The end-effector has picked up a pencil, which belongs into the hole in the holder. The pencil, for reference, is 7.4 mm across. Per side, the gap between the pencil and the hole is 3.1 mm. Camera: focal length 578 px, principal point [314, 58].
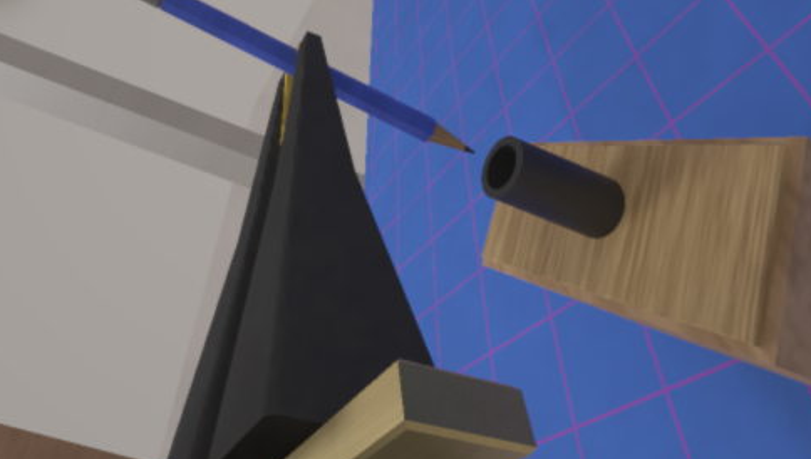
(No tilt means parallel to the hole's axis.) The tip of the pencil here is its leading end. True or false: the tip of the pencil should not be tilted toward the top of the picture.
False
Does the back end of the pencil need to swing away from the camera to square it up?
No
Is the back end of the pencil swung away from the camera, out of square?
Yes
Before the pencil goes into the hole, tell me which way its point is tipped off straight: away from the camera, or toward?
Toward
